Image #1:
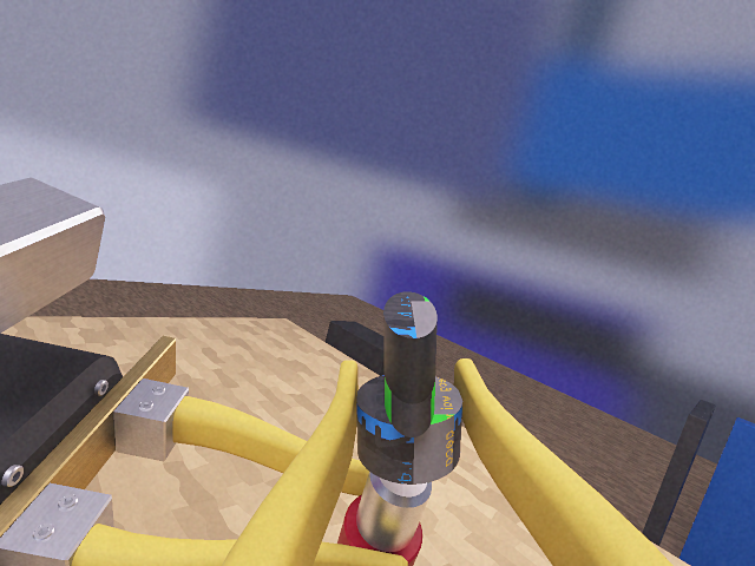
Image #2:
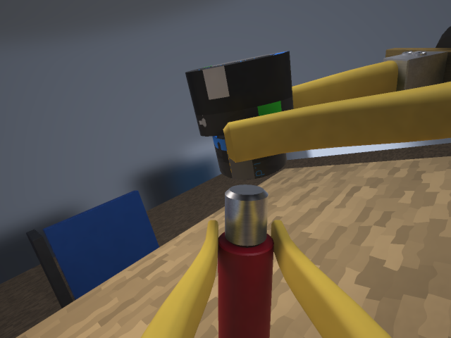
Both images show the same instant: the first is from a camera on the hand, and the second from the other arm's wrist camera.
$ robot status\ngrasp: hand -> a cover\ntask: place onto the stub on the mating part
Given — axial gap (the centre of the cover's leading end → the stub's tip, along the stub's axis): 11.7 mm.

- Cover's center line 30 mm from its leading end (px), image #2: (240, 88)
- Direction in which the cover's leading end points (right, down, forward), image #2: [0.19, 0.88, 0.44]
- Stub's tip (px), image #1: (402, 473)
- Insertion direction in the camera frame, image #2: [0.00, 0.98, 0.22]
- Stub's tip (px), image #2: (246, 189)
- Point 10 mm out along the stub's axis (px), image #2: (247, 166)
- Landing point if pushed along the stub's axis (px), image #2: (251, 190)
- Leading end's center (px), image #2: (252, 163)

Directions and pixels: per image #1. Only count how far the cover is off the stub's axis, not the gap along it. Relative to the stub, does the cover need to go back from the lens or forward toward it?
Back from the lens, 2.4 mm.

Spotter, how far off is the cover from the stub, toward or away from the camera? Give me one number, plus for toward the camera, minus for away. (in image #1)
+2.4 mm

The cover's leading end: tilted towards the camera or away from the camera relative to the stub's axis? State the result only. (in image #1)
Towards

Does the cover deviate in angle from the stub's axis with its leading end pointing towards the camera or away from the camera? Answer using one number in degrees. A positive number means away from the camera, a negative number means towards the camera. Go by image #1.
-7
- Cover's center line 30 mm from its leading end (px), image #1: (409, 345)

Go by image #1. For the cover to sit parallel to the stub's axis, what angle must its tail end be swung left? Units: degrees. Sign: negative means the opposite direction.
-16
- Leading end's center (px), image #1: (408, 449)
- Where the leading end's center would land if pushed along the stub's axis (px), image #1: (397, 479)
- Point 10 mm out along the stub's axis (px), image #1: (411, 448)
